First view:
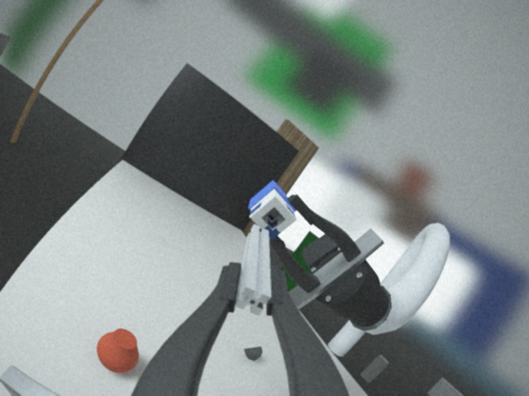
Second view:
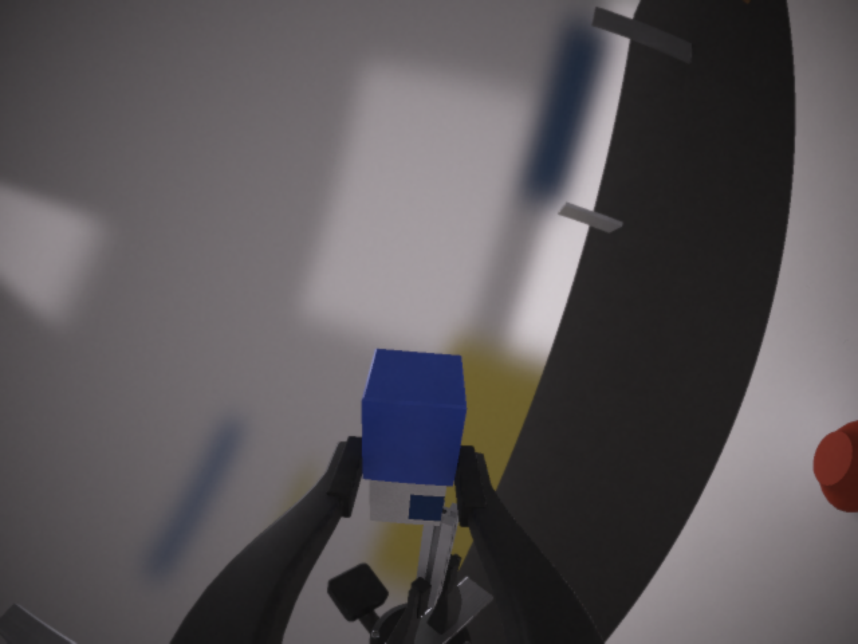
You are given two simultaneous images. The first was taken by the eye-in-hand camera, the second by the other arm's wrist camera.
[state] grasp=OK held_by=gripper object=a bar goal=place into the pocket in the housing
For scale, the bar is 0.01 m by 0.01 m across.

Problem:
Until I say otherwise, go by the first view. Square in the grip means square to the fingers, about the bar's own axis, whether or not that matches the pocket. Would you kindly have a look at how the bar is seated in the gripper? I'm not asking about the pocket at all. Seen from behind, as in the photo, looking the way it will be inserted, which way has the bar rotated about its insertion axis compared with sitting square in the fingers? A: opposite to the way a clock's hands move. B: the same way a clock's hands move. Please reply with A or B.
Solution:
B

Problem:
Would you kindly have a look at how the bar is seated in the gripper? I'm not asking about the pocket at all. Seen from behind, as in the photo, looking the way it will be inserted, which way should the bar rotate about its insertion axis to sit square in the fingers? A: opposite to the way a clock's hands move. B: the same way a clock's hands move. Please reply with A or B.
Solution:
A

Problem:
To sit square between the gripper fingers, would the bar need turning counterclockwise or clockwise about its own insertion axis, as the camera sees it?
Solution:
Counterclockwise

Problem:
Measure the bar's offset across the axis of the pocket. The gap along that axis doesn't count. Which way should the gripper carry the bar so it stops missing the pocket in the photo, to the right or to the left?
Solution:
It should carry it to the right.

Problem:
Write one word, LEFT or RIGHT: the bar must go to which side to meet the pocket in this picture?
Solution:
RIGHT

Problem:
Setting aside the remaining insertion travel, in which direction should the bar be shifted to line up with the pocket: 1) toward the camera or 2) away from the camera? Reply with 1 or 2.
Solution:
1

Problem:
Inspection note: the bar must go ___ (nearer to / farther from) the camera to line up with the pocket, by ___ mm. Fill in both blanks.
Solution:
Nearer to, 8 mm

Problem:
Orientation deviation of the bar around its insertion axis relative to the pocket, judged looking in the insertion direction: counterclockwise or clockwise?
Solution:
counterclockwise
